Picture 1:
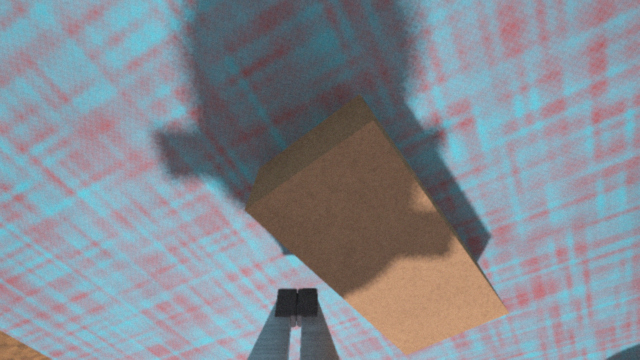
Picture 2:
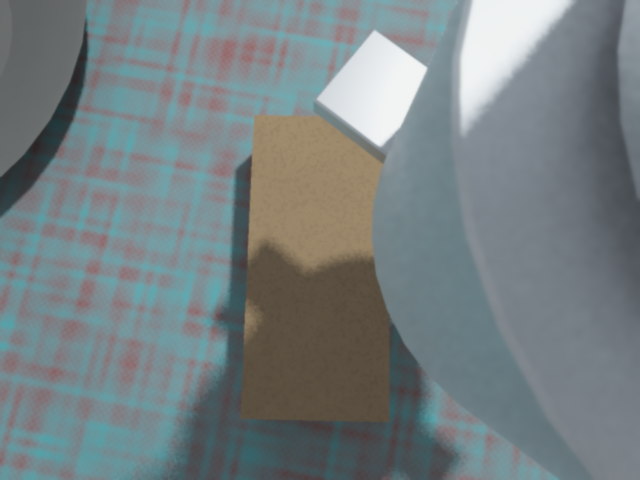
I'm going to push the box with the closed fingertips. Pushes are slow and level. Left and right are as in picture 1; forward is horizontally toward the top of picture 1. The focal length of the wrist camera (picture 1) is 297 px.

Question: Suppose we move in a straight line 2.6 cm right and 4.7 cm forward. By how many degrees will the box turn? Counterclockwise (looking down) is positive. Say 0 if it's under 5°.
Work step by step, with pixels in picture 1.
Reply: The push goes from (298, 293) to (359, 213).
In picture 1, it goes mostly up.
The center of mass is at (385, 241). Projected to the push's height, it's at (387, 247).
The push's line passes left of the center of mass.
Pushing up, left of the center of mass, turns it clockwise.
Answer: -32
